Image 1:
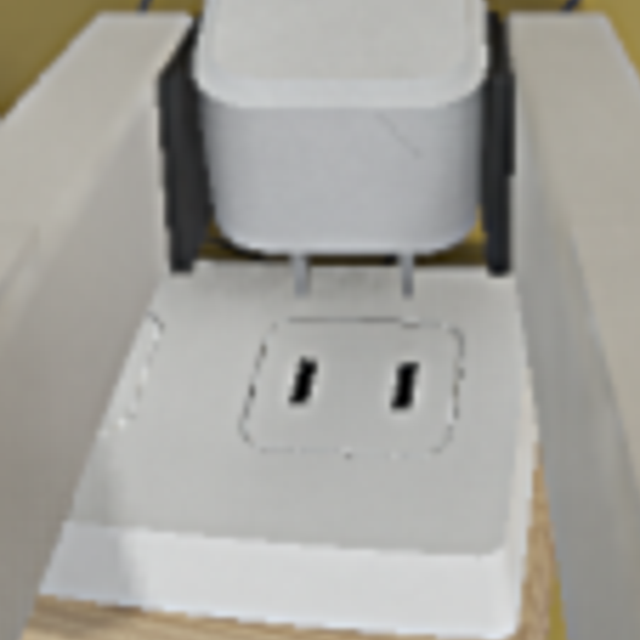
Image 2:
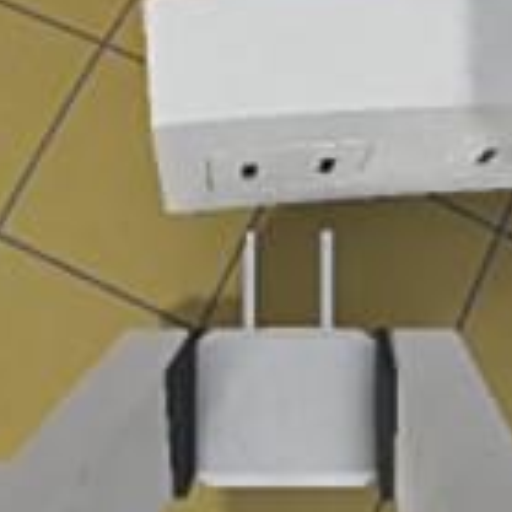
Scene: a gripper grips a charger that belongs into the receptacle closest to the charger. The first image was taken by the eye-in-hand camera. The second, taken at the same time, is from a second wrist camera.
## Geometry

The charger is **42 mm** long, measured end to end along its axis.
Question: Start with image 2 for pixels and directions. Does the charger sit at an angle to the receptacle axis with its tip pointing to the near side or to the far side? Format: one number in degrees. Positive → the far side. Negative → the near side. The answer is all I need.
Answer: 0.9
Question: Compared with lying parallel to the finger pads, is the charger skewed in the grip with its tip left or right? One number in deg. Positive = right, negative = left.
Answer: 0.0
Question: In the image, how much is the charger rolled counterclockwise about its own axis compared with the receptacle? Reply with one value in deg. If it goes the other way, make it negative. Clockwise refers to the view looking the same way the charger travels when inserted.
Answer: 7.8
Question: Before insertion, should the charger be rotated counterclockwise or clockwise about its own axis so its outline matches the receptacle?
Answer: Clockwise
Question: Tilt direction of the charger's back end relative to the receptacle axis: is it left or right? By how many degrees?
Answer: Left, 6.9 degrees
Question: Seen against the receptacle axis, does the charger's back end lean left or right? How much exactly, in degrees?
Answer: Left, 6.9 degrees
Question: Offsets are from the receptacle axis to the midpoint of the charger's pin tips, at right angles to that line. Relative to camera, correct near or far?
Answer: Near
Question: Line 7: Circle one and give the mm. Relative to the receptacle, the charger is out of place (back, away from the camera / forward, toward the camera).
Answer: Back, away from the camera, 9.2 mm
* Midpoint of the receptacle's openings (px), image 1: (353, 383)
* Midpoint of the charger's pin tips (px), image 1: (355, 280)
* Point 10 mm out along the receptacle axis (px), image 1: (340, 332)
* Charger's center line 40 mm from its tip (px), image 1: (342, 21)
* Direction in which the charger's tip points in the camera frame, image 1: [0.00, 0.76, 0.65]
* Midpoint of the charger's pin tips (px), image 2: (289, 235)
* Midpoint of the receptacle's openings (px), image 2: (288, 168)
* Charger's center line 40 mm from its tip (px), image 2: (287, 472)
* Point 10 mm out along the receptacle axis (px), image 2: (295, 227)
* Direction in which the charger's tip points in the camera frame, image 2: [0.00, -0.99, 0.11]
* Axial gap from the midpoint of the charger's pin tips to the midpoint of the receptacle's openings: 8.9 mm
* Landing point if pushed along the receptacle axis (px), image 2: (283, 186)
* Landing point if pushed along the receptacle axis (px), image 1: (366, 325)
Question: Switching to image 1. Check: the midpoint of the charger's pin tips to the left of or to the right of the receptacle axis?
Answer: Right
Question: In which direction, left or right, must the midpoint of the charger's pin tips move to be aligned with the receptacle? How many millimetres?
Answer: Left, 3.2 mm
